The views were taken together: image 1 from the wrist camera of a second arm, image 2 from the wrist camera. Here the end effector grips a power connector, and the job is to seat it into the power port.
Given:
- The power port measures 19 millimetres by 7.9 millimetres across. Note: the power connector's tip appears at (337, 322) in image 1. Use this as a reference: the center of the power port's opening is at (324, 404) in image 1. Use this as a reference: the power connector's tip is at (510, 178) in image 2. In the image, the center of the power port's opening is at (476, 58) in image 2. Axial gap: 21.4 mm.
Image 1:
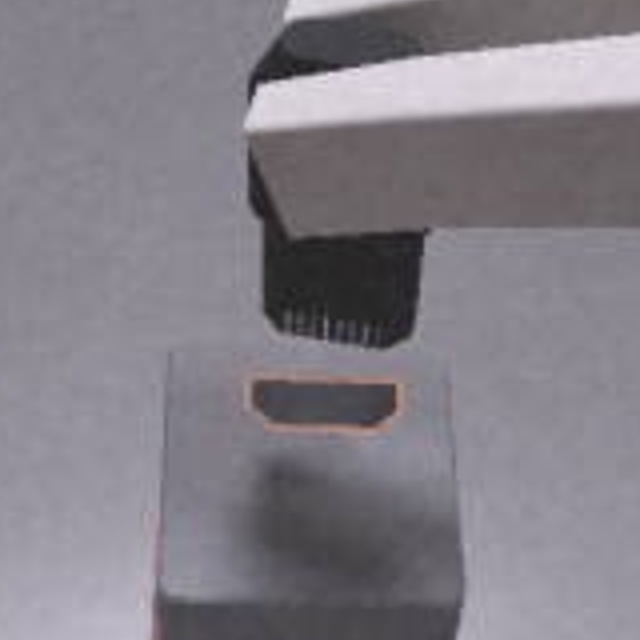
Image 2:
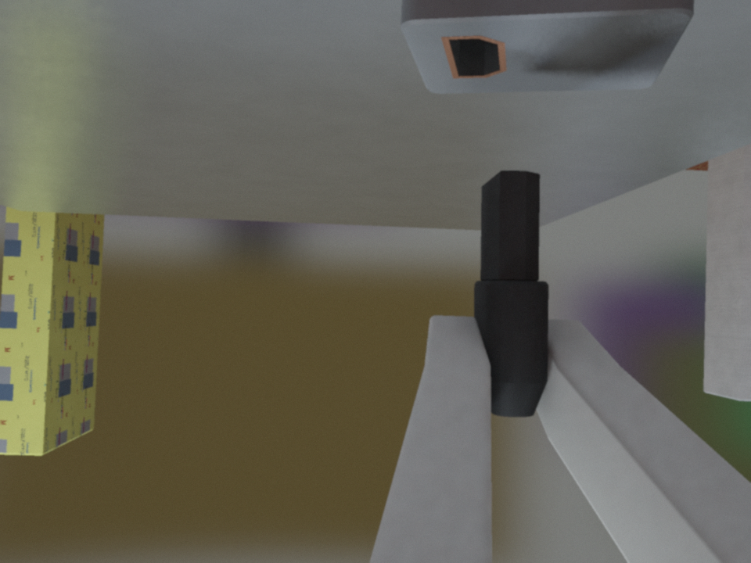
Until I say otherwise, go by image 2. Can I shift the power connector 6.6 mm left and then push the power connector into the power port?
No. Tilt the power connector's tail end 2.1° towards the camera, pivoting on its tip. Roll it 12.4° counterclockwise, as seen from its tail end. Then make that move, and guide it straight in.

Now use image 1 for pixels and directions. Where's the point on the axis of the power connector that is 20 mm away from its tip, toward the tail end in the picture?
(343, 194)

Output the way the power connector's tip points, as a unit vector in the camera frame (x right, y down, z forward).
[-0.03, 0.60, 0.80]

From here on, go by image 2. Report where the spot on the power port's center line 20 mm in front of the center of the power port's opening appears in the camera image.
(472, 170)

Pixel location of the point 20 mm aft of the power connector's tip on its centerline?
(509, 293)

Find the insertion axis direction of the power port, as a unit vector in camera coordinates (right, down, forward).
[0.04, -1.00, 0.04]

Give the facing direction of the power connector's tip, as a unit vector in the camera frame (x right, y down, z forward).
[0.01, -1.00, 0.00]

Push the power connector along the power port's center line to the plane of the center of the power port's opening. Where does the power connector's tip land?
(514, 56)

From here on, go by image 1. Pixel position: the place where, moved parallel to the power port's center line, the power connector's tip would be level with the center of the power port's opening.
(326, 441)

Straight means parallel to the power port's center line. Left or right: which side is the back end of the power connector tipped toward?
Left

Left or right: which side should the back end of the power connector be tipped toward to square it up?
Right
